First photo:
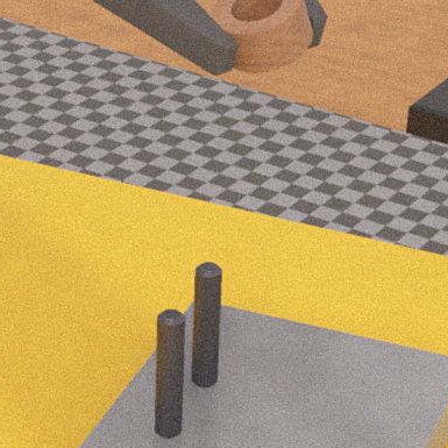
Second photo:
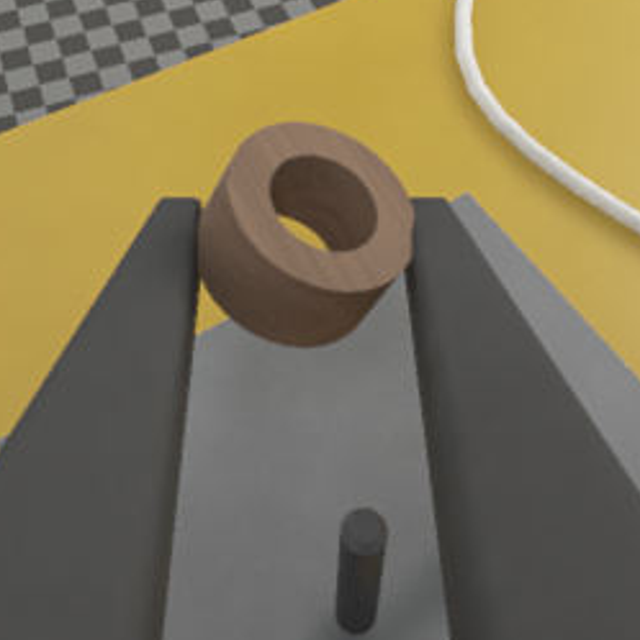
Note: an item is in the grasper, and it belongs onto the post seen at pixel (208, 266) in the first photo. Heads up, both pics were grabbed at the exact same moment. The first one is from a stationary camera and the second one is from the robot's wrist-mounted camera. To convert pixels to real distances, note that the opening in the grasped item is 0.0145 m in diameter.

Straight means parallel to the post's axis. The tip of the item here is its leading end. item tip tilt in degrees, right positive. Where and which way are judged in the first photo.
16.4

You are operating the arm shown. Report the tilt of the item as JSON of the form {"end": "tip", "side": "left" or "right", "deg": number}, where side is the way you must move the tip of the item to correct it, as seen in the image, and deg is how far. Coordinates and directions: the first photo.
{"end": "tip", "side": "left", "deg": 16.4}

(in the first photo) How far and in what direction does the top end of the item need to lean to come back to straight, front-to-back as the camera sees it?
14.3° away from the camera

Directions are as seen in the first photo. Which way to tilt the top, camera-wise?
Away from the camera.

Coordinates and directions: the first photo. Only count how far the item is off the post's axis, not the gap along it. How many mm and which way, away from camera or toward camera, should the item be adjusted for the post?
3.5 mm toward the camera.

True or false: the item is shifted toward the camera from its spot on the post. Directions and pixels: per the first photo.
False

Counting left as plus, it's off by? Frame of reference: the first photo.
-14.1 mm

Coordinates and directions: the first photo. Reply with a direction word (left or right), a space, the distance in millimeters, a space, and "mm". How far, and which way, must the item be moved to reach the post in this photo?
left 14.1 mm

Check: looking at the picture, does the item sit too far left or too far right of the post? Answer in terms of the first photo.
Too far right
